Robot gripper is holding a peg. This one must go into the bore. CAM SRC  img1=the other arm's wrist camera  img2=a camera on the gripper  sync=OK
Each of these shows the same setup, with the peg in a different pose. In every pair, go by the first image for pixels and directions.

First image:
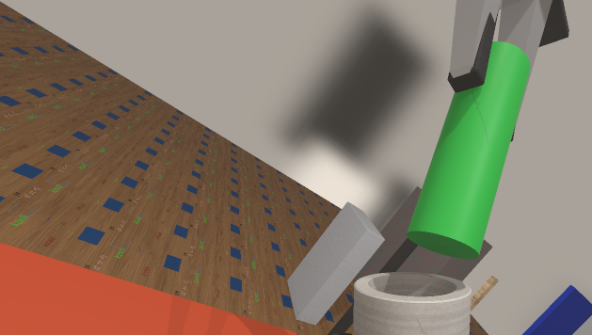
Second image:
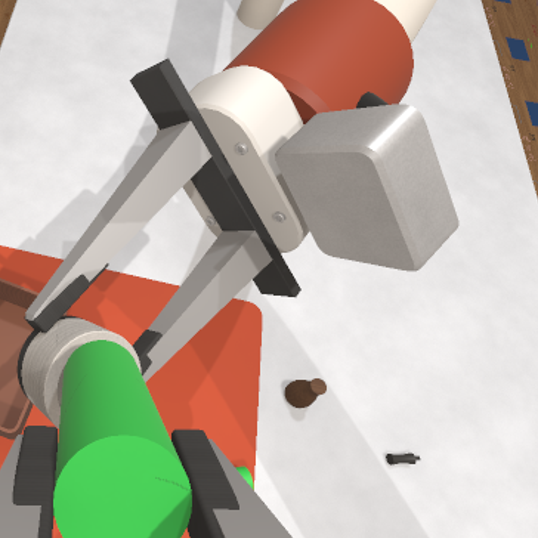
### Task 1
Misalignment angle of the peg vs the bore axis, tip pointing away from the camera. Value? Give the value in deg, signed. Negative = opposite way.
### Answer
-21
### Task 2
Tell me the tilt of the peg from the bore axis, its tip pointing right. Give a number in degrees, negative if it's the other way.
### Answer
-15
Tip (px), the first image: [441, 245]

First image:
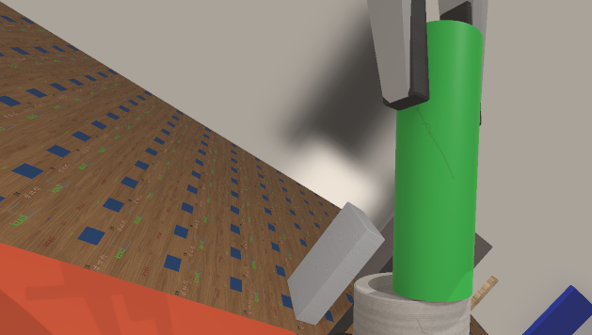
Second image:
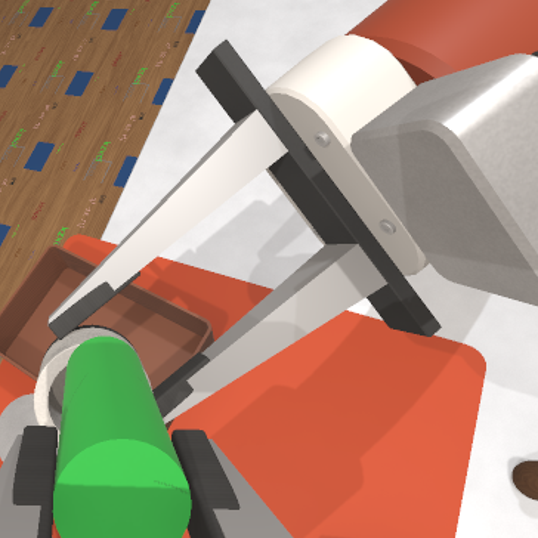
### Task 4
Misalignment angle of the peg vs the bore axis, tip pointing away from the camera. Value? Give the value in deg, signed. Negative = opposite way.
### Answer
-1
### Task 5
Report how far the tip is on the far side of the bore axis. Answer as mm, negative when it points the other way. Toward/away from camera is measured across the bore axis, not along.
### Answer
-7.1
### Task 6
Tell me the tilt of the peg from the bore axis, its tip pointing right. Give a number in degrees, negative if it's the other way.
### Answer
0
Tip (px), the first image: [431, 290]

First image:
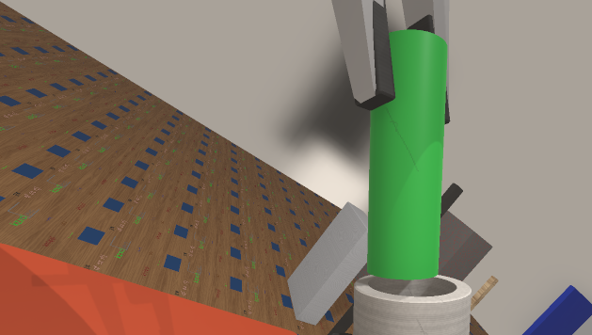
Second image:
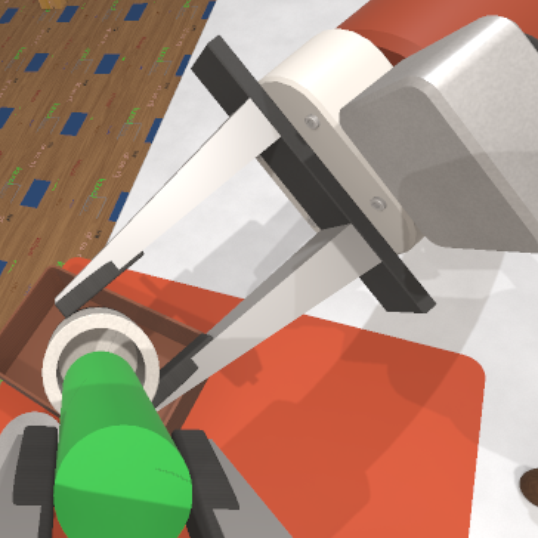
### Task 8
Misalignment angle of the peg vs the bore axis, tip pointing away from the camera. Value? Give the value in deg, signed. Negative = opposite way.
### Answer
0
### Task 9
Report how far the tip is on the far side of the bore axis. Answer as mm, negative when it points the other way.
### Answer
+2.6
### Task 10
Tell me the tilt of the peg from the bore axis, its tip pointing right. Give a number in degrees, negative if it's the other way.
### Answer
0
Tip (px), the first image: [402, 271]

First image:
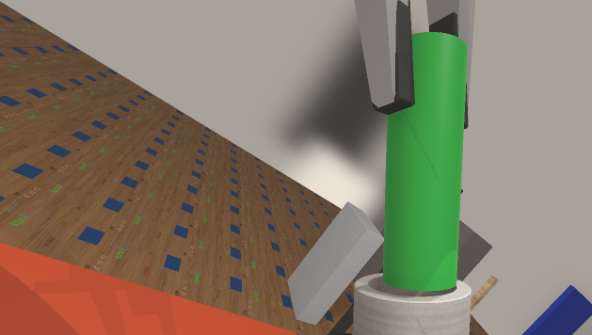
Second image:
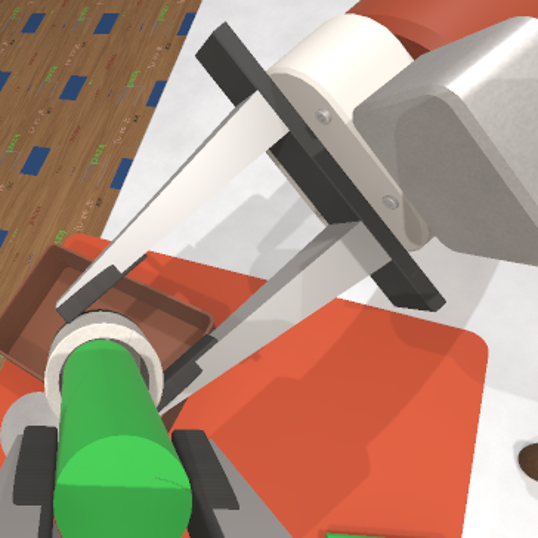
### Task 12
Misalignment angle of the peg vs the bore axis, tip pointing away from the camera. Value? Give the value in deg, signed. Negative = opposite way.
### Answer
0
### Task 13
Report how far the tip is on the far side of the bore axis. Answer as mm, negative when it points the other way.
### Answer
-0.2
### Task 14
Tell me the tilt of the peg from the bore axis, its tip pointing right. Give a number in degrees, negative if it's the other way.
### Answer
0
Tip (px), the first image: [419, 281]
